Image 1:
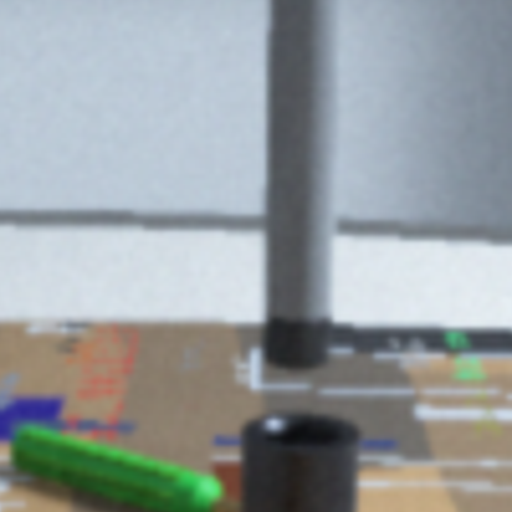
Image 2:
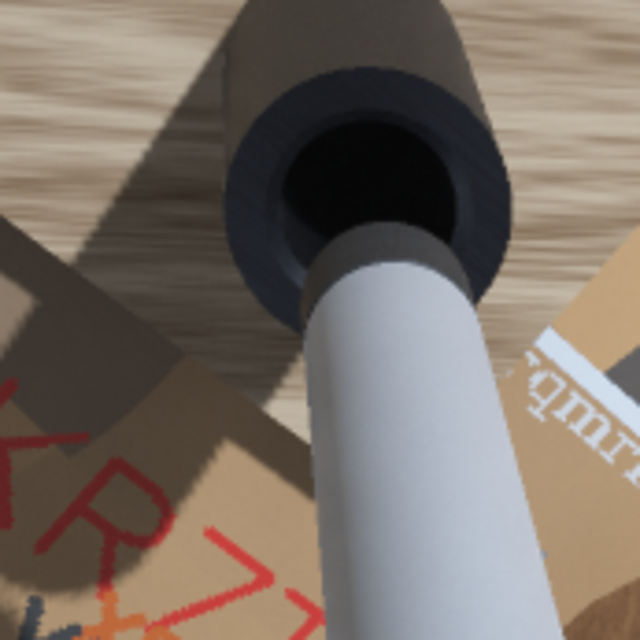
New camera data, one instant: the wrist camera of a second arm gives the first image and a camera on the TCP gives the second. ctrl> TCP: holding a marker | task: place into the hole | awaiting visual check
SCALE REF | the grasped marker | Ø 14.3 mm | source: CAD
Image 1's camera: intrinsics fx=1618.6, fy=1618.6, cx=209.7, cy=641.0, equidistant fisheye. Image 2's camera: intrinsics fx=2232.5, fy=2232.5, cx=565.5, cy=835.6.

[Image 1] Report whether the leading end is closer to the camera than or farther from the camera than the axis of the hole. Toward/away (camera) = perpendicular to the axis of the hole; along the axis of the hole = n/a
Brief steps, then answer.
Image 1: leading end at (295, 362), hole at (300, 431)
Image 2: leading end at (385, 302), hole at (369, 214)
Let g be the gap along the axis, d the offset away from image 1's camera, and s the offset to the right in image 1
s ≈ -1.4 mm
In image 1 it looks 14.5 mm out along the axis: 0.94 g + 0.33 d = 14.5
In image 2 it looks 7.2 mm out along the axis: 0.3 g - 0.76 d - 0.58 s = 7.2
Solving: g = 16.1 mm, d = -2.0 mm
Answer: closer
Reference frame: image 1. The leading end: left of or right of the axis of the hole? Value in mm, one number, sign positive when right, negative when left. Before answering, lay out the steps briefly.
Leading end at (295, 362), hole at (300, 431)
Gap along the axis ≈ 16.1 mm
Pushed straight in, it lands at (293, 434)
Its miss has a component of 6.6 px left
Scale that way ≈ 4.71 px/mm
Offset = 6.6 / 4.71 = 1.4 mm
Answer: -1.4
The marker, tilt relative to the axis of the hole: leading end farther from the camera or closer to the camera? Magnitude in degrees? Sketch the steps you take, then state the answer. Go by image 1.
If it were straight, the marker would be seen about 73° from end-on
It's seen about 73° from end-on
Its back end leans 73 - 73 = 0°
Answer: 0°
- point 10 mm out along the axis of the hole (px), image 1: (301, 386)
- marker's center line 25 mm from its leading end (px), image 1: (298, 245)
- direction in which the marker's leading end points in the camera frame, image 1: [-0.01, 0.89, 0.45]
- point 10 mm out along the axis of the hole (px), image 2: (375, 250)
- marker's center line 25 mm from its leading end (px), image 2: (405, 417)
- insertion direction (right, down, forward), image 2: [-0.13, -0.54, 0.83]
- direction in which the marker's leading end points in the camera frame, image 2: [-0.13, -0.54, 0.83]
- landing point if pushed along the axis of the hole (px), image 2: (375, 240)
